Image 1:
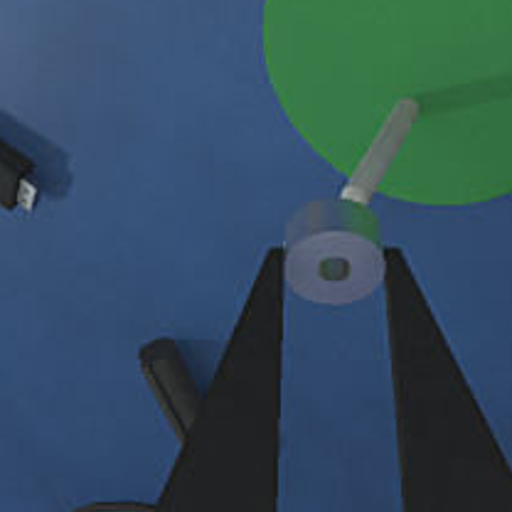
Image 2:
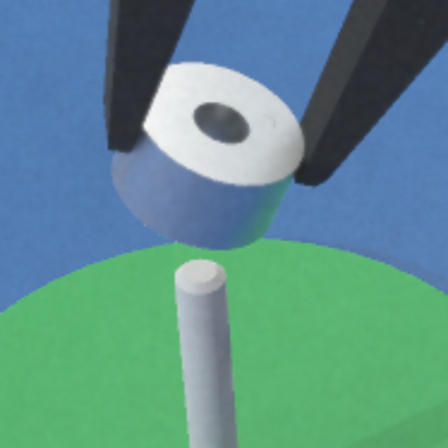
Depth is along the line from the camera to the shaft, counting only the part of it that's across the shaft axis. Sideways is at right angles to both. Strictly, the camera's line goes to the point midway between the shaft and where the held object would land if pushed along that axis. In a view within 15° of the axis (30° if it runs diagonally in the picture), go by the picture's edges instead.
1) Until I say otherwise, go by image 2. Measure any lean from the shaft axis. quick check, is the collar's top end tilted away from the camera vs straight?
no

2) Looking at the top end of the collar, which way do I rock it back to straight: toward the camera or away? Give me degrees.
Away from the camera, 3°

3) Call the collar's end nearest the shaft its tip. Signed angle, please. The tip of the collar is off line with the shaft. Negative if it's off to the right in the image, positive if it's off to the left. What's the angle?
21°

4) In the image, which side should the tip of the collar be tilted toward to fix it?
Right

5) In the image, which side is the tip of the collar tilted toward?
Left
